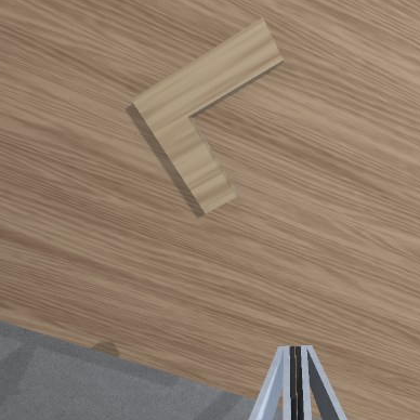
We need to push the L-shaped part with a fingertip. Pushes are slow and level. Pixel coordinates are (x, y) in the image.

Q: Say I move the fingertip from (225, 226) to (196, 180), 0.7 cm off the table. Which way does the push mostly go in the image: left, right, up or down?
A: up

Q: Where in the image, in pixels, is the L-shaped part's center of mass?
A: (204, 115)

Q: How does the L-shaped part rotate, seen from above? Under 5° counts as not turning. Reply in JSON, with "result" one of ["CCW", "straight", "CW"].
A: {"result": "CW"}
